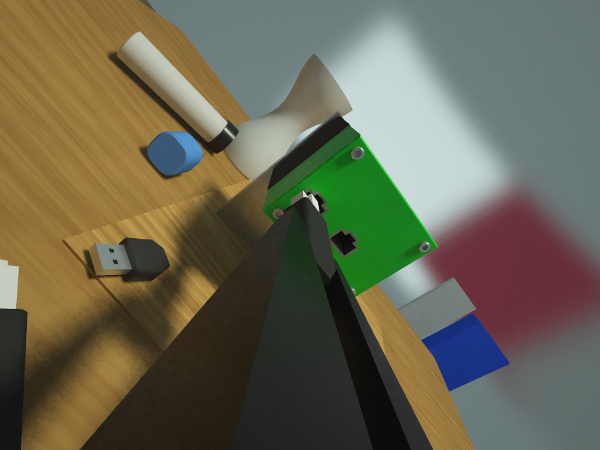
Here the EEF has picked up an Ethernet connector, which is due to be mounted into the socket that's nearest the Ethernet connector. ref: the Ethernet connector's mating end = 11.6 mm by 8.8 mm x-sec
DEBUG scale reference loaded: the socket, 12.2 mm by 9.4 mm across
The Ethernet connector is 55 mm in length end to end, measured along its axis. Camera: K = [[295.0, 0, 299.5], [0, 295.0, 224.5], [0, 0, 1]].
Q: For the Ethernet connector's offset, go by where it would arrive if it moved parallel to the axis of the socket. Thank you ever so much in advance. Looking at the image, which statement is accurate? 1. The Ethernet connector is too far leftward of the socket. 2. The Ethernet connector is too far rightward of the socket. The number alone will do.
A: 1
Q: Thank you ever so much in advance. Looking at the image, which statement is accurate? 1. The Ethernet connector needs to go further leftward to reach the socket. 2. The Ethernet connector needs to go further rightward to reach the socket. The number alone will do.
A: 2
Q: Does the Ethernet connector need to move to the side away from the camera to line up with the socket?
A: Yes
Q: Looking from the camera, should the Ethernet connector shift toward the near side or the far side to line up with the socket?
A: Far side
